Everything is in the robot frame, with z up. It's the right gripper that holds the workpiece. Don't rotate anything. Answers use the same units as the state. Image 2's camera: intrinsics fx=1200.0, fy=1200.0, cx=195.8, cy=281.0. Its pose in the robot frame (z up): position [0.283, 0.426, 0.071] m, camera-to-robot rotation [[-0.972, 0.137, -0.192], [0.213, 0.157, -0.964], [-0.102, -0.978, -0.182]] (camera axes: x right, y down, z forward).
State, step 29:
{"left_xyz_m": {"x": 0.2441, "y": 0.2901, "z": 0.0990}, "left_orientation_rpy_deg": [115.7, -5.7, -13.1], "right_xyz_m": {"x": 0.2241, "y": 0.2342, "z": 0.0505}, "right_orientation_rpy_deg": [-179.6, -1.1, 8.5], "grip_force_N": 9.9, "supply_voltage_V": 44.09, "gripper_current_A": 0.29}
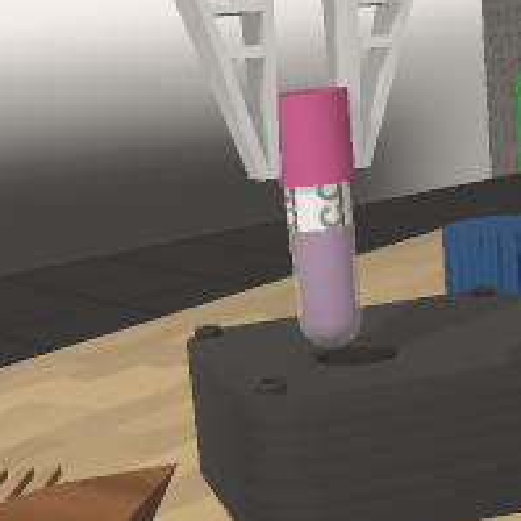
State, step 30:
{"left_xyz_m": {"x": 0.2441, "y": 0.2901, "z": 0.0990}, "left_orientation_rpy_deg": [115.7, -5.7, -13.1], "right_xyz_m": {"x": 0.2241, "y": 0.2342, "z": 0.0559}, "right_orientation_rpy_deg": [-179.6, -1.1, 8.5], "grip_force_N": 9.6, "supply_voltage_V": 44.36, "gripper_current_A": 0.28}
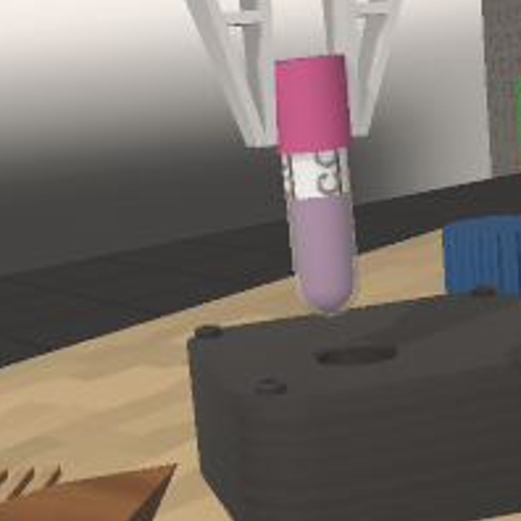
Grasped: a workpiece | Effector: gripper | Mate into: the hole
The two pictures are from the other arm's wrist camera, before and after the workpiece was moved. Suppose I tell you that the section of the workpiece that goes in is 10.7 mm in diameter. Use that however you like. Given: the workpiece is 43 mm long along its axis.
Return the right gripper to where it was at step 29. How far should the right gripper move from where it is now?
{"x": 0.0000, "y": 0.0000, "z": -0.0054}
